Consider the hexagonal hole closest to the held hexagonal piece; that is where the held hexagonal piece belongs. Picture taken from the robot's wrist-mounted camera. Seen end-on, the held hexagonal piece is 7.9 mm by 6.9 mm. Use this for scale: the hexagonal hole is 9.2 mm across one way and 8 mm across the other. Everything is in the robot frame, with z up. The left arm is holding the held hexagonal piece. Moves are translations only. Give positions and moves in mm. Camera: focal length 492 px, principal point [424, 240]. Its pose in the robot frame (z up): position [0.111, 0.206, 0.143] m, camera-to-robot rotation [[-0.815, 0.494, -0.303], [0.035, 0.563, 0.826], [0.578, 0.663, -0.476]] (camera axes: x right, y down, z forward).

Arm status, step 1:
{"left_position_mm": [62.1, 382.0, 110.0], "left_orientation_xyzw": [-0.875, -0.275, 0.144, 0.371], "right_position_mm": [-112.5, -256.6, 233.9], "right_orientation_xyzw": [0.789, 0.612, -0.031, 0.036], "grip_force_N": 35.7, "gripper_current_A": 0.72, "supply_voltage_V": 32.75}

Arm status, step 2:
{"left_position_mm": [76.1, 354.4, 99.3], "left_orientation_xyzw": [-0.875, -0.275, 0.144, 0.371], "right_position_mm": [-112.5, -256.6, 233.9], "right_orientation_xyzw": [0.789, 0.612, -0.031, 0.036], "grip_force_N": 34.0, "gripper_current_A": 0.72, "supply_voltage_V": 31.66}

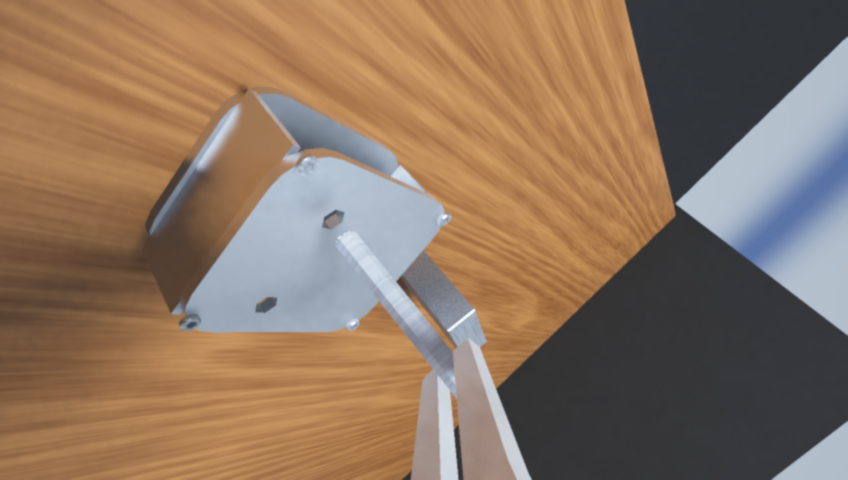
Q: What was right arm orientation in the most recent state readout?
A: [0.789, 0.612, -0.031, 0.036]
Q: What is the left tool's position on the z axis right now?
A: 99.3 mm
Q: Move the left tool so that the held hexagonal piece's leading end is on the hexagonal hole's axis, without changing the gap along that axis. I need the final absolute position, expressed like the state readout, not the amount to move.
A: [75.2, 355.7, 99.3]
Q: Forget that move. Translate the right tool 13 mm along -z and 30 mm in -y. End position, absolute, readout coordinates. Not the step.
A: [-112.5, -286.6, 220.9]
